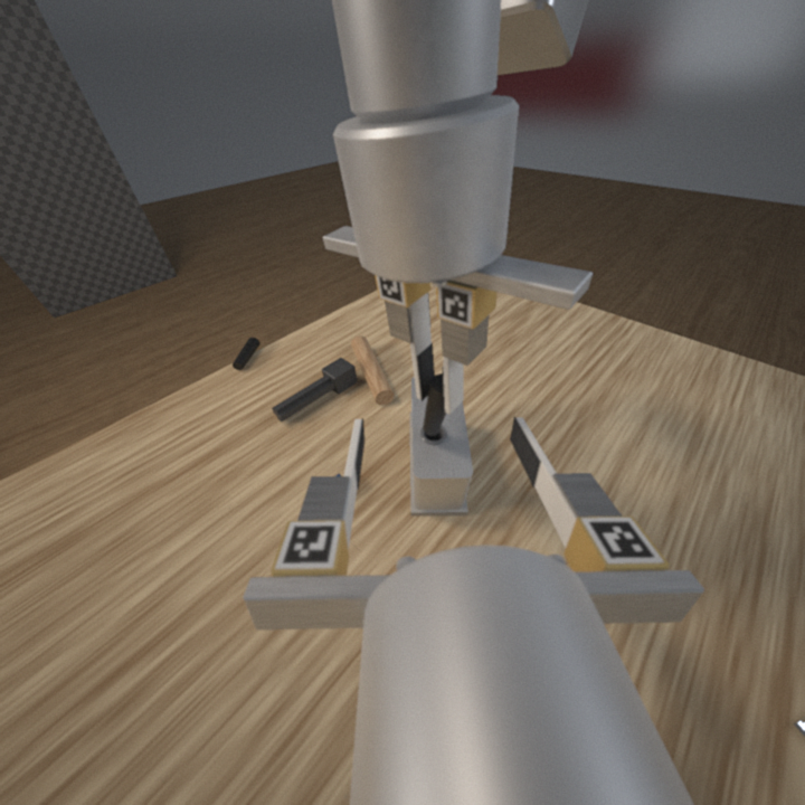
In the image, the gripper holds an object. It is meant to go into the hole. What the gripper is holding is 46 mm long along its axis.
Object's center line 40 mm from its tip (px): (441, 390)
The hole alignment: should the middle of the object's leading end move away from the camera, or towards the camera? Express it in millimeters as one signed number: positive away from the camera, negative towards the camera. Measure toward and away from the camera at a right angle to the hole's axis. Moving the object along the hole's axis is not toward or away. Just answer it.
3.1
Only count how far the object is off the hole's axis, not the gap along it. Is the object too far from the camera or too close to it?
Too close to the camera, by 3.1 mm.
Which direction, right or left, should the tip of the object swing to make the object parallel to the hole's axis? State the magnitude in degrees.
Right, 6 deg
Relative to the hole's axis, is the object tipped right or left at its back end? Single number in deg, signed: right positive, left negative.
6
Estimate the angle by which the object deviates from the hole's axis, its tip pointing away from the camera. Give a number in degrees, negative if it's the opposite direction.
4
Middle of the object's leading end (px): (431, 428)
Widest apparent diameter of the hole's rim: 21 px
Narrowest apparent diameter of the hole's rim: 17 px
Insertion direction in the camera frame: [0.03, 0.65, 0.76]
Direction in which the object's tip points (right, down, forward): [-0.07, 0.58, 0.81]
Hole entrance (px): (433, 432)
